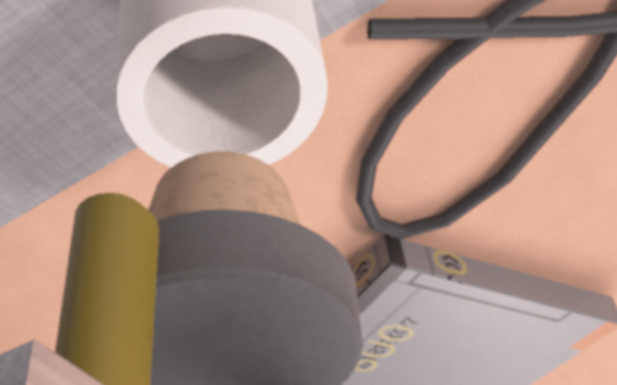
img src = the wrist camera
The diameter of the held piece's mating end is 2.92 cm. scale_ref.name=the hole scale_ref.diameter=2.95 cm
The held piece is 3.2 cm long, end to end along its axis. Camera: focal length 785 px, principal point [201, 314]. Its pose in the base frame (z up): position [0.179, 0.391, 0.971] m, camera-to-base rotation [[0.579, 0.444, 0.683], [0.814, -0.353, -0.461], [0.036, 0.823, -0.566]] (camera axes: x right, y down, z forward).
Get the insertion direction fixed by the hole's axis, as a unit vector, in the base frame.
[0.00, 0.00, -1.00]
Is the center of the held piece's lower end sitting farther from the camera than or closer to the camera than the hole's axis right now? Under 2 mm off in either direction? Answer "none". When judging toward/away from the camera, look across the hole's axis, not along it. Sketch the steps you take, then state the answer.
Leading end at [221, 202], hole at [222, 101]
Gap along the axis ≈ 24.8 mm
Pushed straight in, it lands at [214, 104]
Its miss has a component of 2.9 px farther from the camera
Scale that way ≈ 4.18 px/mm
Offset = 2.9 / 4.18 = 0.7 mm
So: none
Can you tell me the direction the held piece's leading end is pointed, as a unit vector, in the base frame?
[0.05, 0.02, -1.00]
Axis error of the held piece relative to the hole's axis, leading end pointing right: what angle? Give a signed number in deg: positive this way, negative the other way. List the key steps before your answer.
Leading end at [221, 202]
30 mm back along its center line: [222, 348]
If it were straight, that would be at [231, 351]
The difference has a component of 8.9 px left
At about 6.74 px/mm, that's 8.9 / 6.74 = 1.3 mm
Its rear end leans asin(1.3 / 30) = 2° that way, so its leading end points right
So: 2
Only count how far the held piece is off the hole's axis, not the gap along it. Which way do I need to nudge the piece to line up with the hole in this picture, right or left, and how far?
Right, 1.5 mm
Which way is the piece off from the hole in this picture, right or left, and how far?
Left, 1.5 mm
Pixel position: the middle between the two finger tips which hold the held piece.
[227, 314]
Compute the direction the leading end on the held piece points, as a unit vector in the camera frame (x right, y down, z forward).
[0.01, -0.81, 0.59]
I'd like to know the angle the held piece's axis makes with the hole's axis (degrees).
3
